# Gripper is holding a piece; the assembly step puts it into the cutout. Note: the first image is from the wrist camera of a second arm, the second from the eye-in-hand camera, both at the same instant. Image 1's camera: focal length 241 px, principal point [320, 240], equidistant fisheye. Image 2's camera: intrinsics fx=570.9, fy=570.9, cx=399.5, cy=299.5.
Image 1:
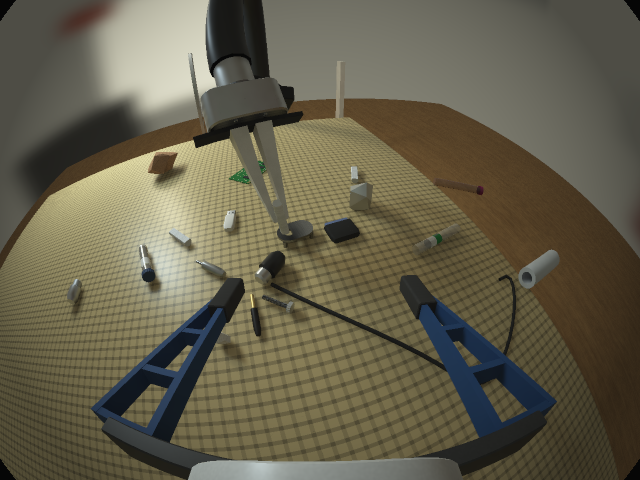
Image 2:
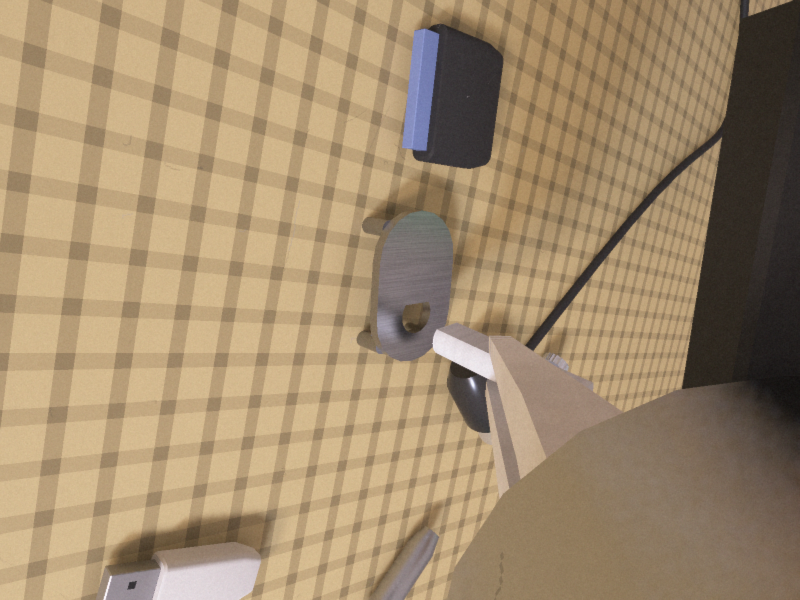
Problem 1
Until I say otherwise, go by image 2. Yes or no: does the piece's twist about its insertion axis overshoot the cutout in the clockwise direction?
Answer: No
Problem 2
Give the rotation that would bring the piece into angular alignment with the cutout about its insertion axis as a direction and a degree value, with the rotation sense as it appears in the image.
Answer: clockwise 4 deg
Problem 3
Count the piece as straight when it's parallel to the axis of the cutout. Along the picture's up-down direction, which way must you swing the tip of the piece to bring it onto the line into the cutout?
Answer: Downward
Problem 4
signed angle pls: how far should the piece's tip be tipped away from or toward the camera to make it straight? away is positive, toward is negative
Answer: +7°
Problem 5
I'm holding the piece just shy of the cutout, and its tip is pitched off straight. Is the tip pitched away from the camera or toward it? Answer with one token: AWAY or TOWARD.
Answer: TOWARD
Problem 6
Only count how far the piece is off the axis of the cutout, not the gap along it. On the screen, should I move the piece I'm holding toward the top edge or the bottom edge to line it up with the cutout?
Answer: top
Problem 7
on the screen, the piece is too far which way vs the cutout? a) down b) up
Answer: a
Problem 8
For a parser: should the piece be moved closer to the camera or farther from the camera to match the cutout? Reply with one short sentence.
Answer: It should be moved closer to the camera.
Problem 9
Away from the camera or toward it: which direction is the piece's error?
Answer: Away from the camera.
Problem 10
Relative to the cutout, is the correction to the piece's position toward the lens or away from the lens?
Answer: Toward the lens
